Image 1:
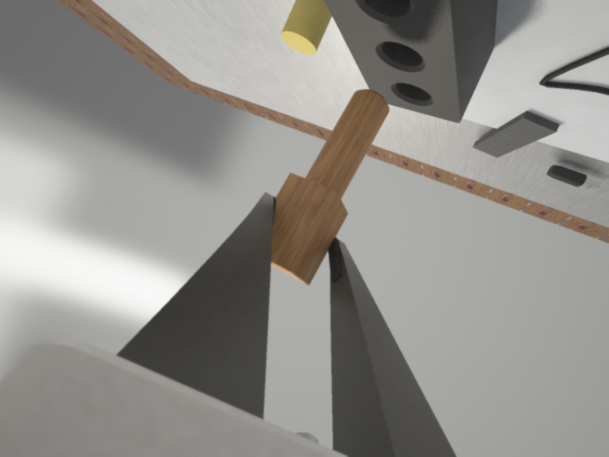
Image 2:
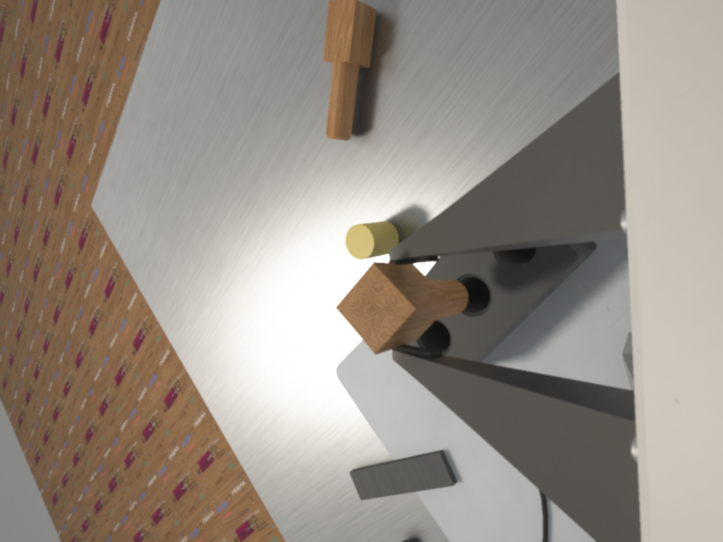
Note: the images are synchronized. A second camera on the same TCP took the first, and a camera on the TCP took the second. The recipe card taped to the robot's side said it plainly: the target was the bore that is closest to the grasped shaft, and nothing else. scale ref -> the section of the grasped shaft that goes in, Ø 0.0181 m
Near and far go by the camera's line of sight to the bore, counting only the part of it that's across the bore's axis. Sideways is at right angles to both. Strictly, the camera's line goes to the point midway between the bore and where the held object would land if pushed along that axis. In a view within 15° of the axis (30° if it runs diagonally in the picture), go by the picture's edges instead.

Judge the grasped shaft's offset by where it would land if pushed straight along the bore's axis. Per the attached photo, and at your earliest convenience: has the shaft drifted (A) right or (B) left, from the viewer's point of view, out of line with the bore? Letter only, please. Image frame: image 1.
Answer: B
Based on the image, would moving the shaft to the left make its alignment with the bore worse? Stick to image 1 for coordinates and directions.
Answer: Yes
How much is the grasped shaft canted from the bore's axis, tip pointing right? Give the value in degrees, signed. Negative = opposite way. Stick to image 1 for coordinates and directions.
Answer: 5
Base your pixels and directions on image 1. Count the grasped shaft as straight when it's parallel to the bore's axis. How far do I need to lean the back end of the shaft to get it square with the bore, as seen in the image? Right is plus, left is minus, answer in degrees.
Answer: 5°
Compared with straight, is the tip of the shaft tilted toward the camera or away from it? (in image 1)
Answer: The tip is tilted 11° away from the camera.
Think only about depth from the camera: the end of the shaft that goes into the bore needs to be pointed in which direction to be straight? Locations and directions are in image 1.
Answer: Toward the camera
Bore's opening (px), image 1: [400, 57]
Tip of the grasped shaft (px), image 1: [373, 99]
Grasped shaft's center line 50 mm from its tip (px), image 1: [320, 192]
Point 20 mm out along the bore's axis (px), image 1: [381, 97]
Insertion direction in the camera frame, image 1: [0.41, -0.91, -0.02]
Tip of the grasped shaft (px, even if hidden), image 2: [451, 297]
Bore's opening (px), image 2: [471, 295]
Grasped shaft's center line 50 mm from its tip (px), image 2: [414, 302]
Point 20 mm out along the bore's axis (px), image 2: [455, 302]
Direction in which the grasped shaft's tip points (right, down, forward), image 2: [0.48, 0.01, 0.88]
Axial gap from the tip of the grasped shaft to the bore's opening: 23 mm
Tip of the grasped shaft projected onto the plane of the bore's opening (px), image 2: [470, 289]
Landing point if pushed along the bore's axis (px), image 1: [393, 53]
